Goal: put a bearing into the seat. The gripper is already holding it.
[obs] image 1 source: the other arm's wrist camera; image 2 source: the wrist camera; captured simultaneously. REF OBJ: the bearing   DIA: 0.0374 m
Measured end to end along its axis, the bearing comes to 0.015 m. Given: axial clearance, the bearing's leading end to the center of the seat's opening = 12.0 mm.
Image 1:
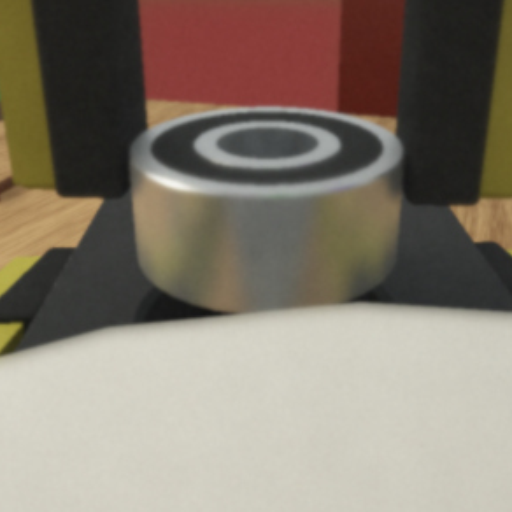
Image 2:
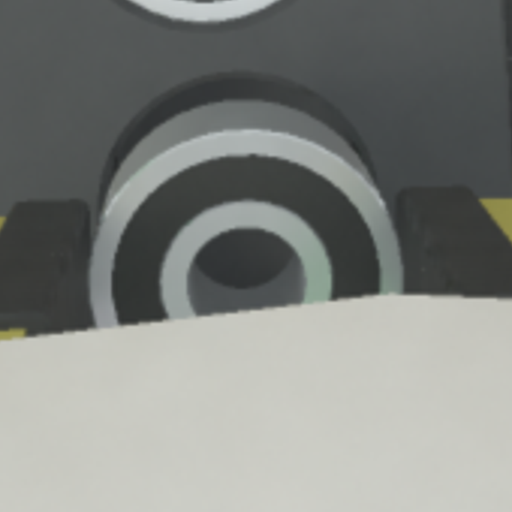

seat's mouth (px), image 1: (267, 312)
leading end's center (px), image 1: (267, 241)
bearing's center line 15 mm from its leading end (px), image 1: (267, 144)
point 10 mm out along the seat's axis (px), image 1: (267, 254)
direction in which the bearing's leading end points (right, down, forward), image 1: [0.00, 0.94, 0.35]
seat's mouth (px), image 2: (239, 209)
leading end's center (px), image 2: (242, 238)
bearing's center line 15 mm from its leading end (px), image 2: (246, 283)
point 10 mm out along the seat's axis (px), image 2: (241, 233)
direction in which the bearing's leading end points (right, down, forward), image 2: [-0.03, -0.19, 0.98]
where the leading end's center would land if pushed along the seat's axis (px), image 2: (240, 208)
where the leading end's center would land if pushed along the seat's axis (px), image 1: (268, 311)
